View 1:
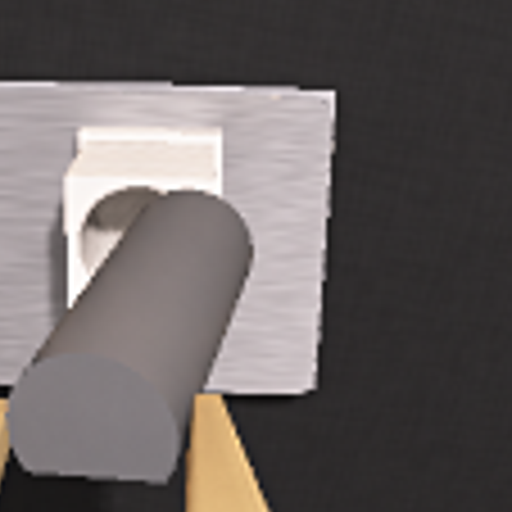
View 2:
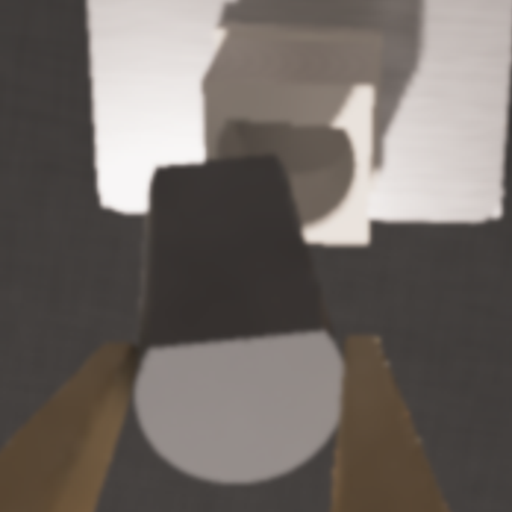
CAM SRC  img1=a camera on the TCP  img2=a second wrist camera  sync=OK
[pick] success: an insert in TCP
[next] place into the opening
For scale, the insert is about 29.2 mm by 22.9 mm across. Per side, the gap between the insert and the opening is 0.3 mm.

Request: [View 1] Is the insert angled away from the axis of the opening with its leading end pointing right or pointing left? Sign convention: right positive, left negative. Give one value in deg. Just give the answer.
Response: 9

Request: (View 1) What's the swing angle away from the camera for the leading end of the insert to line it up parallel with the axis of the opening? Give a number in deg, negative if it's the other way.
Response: 3

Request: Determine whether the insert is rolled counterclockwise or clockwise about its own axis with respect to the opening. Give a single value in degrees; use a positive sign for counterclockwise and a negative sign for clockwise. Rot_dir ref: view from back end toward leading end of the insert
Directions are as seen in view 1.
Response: 4

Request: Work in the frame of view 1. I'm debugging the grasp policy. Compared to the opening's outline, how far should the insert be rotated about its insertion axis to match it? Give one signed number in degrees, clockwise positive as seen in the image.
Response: 4°

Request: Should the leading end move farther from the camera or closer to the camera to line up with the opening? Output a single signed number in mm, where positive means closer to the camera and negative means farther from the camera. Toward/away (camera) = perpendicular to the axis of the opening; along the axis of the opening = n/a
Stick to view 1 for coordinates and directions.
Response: -5.7

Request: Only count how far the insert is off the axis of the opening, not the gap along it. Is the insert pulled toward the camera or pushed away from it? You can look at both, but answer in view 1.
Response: pulled
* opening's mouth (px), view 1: (138, 248)
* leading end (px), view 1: (190, 248)
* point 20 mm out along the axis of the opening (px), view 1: (131, 277)
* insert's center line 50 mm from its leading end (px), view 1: (139, 343)
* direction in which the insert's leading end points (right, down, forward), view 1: [0.13, -0.41, 0.90]
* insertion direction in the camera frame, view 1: [-0.04, -0.40, 0.92]
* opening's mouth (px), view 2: (286, 164)
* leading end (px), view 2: (219, 197)
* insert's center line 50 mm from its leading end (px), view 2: (231, 296)
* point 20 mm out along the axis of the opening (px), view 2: (278, 198)
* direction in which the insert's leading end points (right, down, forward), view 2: [-0.20, -0.37, 0.91]
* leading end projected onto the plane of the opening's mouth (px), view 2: (225, 180)
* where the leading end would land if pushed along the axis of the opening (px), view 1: (192, 234)

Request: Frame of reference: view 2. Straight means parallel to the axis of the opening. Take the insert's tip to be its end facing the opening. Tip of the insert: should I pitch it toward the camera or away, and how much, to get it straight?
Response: Toward, 4°

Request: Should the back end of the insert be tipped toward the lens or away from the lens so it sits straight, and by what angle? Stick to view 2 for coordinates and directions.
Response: Away from the lens, 4°
